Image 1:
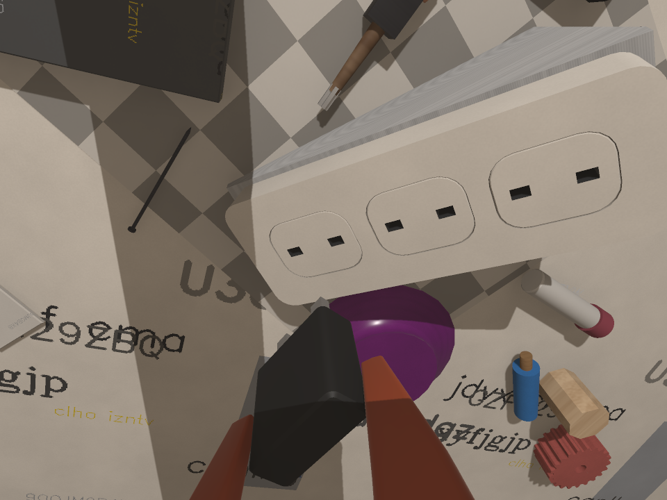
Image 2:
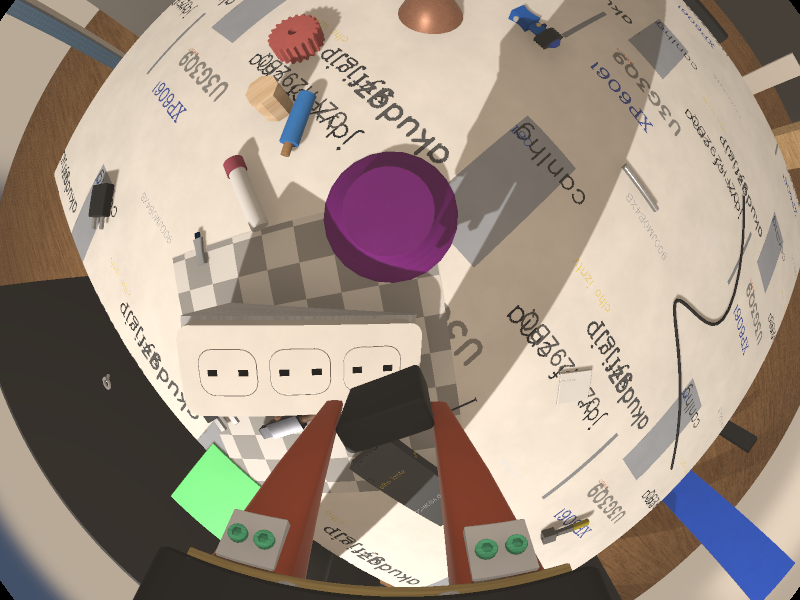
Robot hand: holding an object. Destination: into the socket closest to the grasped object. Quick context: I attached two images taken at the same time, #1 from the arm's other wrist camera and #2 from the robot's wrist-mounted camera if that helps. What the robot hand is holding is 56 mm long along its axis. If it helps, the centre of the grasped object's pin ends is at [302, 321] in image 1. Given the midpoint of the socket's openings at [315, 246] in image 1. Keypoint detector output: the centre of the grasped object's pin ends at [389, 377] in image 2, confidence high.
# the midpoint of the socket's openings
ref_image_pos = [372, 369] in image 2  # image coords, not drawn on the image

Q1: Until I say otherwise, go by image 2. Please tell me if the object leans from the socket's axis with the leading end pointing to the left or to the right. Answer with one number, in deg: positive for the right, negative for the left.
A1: 20
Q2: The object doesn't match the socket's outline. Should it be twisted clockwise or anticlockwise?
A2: clockwise
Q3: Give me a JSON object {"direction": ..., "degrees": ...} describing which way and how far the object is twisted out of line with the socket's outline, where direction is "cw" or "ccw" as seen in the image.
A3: {"direction": "ccw", "degrees": 25}
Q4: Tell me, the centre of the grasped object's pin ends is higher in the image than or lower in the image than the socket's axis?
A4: higher
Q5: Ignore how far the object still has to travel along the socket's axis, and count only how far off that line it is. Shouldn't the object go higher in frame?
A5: No
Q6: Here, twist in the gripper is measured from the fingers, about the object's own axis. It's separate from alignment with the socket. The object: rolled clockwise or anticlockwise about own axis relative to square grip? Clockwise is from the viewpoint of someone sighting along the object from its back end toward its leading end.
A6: anticlockwise
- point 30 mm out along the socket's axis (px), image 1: [296, 290]
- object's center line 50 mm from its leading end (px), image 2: [384, 422]
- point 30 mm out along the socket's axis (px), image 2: [385, 385]
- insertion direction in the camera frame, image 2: [-0.35, -0.13, 0.93]
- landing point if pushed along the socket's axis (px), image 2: [371, 356]
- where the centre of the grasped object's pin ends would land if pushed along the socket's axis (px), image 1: [325, 261]
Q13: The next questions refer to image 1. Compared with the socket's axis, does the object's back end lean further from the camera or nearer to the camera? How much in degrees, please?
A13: nearer, 15°
